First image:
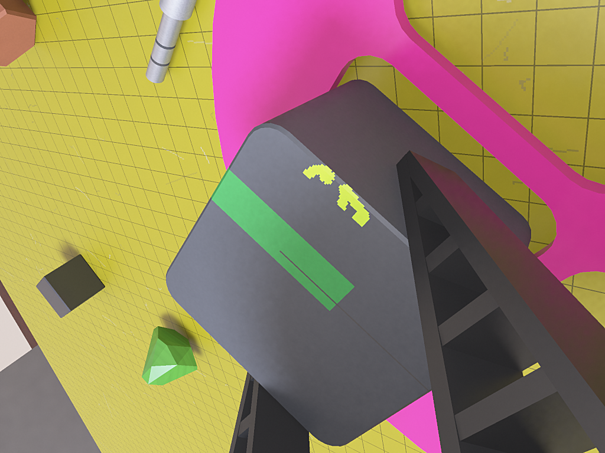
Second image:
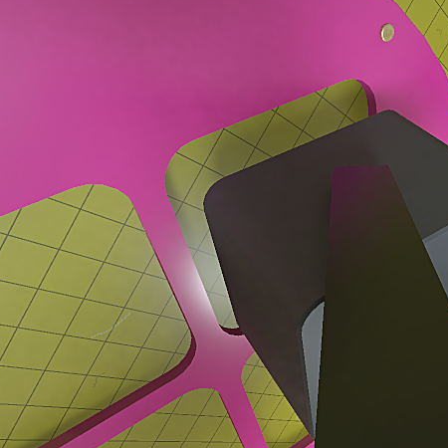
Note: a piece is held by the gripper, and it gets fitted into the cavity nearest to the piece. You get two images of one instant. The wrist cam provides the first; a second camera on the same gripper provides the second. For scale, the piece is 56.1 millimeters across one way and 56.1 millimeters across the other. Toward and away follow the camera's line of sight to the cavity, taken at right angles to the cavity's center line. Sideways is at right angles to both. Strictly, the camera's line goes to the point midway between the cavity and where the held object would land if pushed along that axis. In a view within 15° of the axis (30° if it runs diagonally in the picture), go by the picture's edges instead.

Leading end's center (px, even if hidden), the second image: (313, 226)
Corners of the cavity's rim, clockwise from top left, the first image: (360, 37), (577, 231), (413, 337), (267, 194)
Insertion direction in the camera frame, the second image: [-0.56, -0.42, 0.71]
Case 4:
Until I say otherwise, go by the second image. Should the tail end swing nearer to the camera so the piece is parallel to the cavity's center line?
Yes
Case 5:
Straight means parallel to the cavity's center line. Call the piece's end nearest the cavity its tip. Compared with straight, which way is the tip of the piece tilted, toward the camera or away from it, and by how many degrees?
Toward the camera, 8.2°
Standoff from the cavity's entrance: 8.4 mm
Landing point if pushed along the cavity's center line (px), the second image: (297, 214)
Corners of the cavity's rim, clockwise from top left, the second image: (151, 156), (373, 69), (388, 251), (227, 347)
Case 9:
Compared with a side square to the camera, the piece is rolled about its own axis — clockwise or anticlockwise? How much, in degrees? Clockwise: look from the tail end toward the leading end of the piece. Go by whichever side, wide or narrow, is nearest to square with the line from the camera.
27.5 deg clockwise
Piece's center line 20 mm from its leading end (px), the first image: (343, 260)
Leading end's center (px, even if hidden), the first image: (375, 224)
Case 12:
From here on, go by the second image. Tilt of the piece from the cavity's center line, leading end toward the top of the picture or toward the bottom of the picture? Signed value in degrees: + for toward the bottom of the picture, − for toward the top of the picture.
-7.9
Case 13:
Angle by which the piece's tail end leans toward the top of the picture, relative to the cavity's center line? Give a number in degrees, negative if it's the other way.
-7.9
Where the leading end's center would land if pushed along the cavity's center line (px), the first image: (391, 208)
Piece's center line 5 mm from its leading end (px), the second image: (323, 237)
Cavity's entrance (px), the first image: (391, 209)
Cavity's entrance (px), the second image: (297, 214)
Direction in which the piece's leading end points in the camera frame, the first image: [0.48, -0.41, 0.77]
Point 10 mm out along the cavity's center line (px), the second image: (316, 228)
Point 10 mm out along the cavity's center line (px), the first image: (372, 227)
